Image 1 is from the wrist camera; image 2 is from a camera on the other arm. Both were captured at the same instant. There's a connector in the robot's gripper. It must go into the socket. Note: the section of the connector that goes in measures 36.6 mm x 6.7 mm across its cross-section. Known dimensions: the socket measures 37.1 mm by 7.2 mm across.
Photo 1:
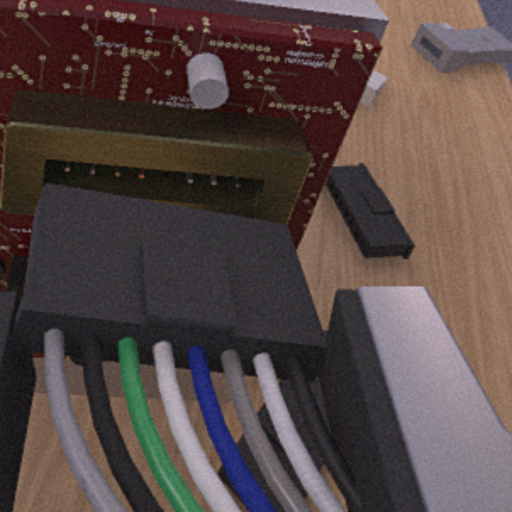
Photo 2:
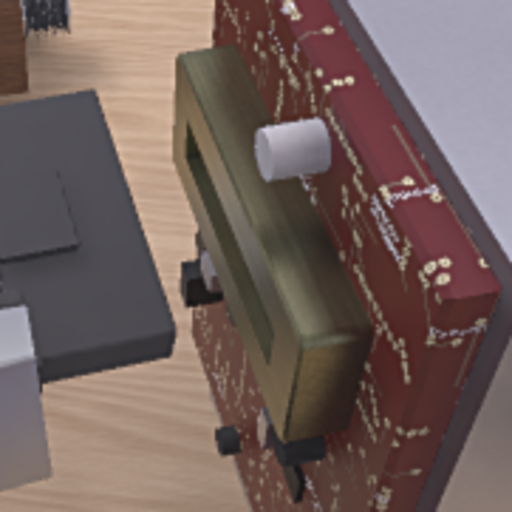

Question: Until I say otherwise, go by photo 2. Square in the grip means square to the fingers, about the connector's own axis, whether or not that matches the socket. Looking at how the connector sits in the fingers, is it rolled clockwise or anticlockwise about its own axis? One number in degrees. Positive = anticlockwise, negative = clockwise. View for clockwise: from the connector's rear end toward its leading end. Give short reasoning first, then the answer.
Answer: Across its leading end, its midline runs from (94, 102) to (175, 345)
Square in the fingers, that would run from (94, 138) to (178, 310)
So it's rolled about 20° clockwise
Answer: -20
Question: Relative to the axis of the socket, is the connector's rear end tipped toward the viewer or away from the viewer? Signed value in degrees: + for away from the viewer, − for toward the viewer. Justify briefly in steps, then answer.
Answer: If it were straight, the connector would be seen about 81° from end-on
It's seen about 78° from end-on
Its rear end leans 81 - 78 = 3° toward the viewer, so its leading end points away from the viewer
Answer: -3
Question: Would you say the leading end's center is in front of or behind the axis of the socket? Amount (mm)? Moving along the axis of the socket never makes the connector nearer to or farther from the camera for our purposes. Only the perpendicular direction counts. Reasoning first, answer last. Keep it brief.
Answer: Photo 2: leading end at (131, 215), socket at (225, 235)
Photo 1: leading end at (165, 219), socket at (154, 184)
Let g be the gap along the axis, d the offset away from photo 2's camera, and s the offset downward in photo 2
s ≈ -4.5 mm
In photo 2 it looks 10.6 mm out along the axis: 0.97 g + 0.24 d = 10.6
In photo 1 it looks 1.4 mm across the axis (right is positive): -0.78 d + 0.62 s = 1.4
Solving: g = 12.3 mm, d = -5.4 mm
Answer: In front, 5.4 mm
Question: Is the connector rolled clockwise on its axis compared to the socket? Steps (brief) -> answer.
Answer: Across its leading end, its midline runs from (94, 102) to (175, 345)
Matched to the socket, that would run from (93, 118) to (177, 331)
So it's rolled about 9° clockwise
Answer: Yes
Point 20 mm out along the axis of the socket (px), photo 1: (158, 302)
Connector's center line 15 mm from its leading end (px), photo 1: (176, 325)
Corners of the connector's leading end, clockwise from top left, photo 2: (95, 86), (178, 331), (172, 359), (93, 119)
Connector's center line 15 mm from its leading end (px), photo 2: (12, 238)
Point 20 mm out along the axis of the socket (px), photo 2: (72, 262)
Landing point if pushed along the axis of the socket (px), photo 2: (229, 198)
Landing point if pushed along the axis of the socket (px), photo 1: (162, 154)
